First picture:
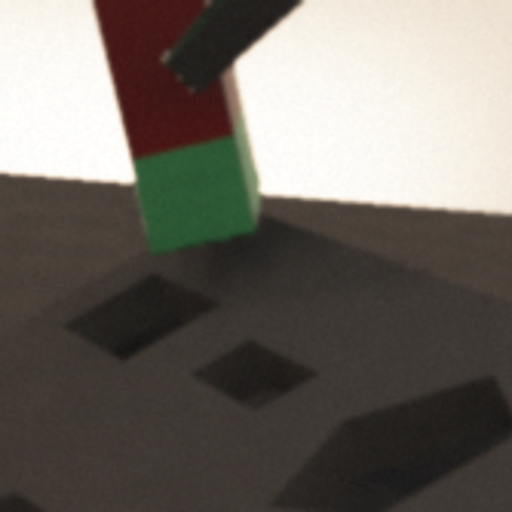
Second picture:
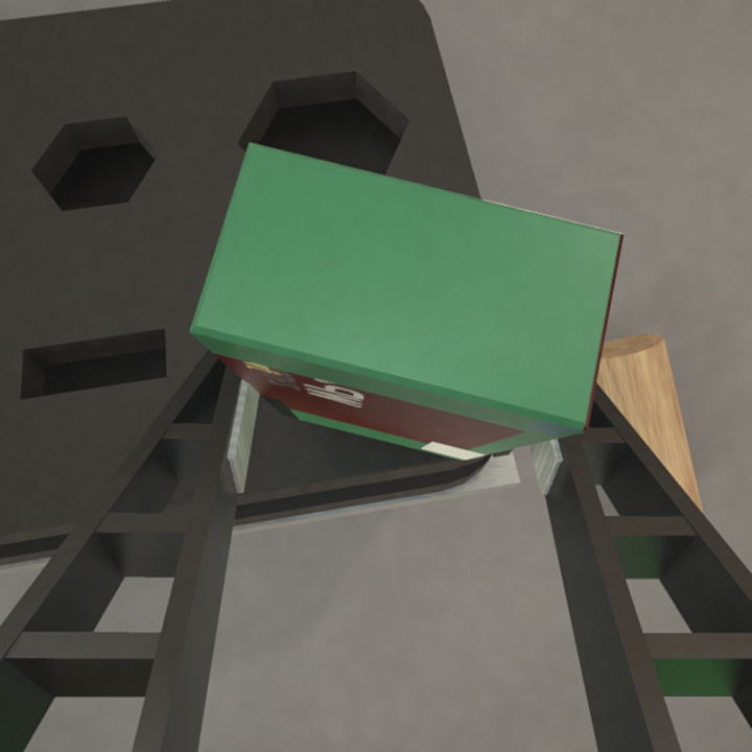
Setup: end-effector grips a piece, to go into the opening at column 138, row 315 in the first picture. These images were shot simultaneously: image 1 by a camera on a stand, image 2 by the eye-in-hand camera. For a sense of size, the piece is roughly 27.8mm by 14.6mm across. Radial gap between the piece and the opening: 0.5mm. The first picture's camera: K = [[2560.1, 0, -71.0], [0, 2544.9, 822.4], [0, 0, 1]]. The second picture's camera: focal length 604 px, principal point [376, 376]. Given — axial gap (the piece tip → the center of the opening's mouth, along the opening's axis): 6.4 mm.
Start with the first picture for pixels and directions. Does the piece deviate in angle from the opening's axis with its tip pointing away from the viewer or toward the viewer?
toward
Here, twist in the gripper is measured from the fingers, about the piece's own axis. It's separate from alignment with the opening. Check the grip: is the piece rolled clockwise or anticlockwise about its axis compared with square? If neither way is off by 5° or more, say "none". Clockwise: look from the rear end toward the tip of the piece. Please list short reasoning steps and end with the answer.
Across its tip, its midline runs from [161, 231] to [256, 209]
Square in the fingers, that would run from [162, 233] to [255, 206]
So it's rolled about 14° clockwise
So: clockwise
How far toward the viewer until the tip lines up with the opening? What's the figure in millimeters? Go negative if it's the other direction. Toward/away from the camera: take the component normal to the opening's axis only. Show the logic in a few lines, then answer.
The first picture: tip at [208, 220], opening at [138, 315]
The second picture: tip at [383, 391], opening at [357, 323]
Let g be the gap along the axis, d the offset away from the first picture's camera, and s the offset to the right in the first picture
s ≈ 14.5 mm
In the first picture it looks 7.6 mm out along the axis: 0.96 g + 0.3 d - 0.01 s = 7.6
In the second picture it looks 3.3 mm across the axis (right is positive): 0.99 d - 0.15 s = 3.3
Solving: g = 6.3 mm, d = 5.5 mm
So: 5.5
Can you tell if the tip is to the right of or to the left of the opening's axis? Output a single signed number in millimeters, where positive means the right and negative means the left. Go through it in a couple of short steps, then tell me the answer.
Tip at [208, 220], opening at [138, 315]
Gap along the axis ≈ 6.4 mm
Pushed straight in, it lands at [226, 259]
Its miss has a component of 103.4 px to the right
Scale that way ≈ 7.13 px/mm
Offset = 103.4 / 7.13 = 14.5 mm
So: 14.5
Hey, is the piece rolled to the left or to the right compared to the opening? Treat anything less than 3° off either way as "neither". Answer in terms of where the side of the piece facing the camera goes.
left
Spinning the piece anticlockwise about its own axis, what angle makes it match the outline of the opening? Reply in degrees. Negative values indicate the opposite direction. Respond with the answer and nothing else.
23
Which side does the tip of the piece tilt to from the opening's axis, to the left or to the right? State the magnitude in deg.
11° left
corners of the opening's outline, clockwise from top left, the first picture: [61, 325], [153, 272], [221, 304], [123, 361]
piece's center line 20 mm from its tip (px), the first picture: [177, 81]
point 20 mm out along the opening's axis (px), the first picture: [79, 190]
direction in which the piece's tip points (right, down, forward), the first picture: [0.26, 0.87, 0.41]
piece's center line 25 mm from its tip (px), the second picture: [392, 358]
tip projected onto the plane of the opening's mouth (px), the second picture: [383, 405]
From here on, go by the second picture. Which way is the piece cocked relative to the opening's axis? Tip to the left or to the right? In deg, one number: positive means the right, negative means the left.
-1
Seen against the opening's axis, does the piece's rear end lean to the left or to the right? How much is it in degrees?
1° right
